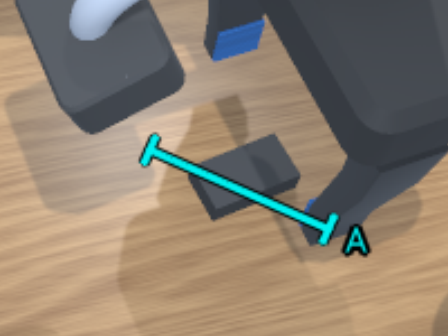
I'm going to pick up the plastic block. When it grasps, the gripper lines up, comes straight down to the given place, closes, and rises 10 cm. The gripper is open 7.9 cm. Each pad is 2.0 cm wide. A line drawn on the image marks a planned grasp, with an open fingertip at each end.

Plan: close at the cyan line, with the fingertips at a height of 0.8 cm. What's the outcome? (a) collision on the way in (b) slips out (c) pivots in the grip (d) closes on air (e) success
e
